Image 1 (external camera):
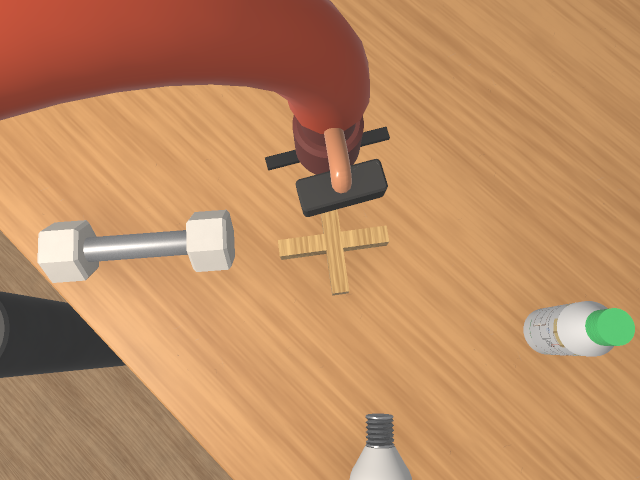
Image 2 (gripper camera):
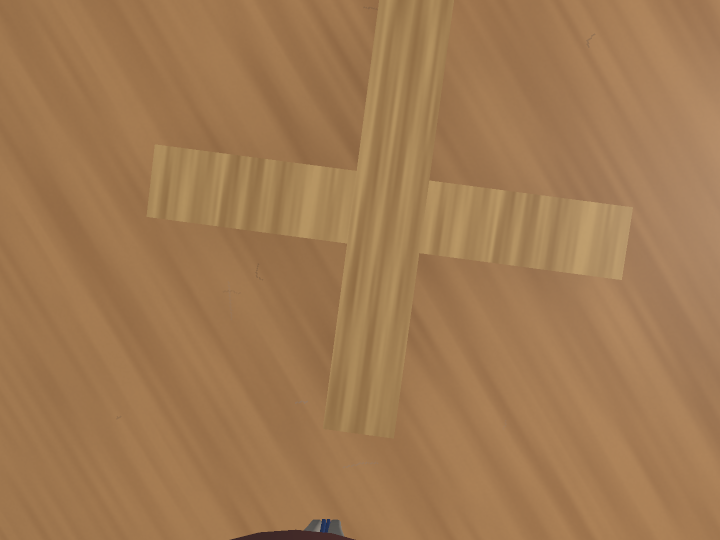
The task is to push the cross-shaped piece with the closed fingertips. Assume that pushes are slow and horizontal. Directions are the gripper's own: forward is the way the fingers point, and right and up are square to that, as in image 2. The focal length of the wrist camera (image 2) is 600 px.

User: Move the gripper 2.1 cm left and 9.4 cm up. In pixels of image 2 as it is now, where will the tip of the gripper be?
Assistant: (237, 137)

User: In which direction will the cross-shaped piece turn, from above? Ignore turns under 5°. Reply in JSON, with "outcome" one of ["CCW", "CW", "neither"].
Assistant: {"outcome": "CW"}
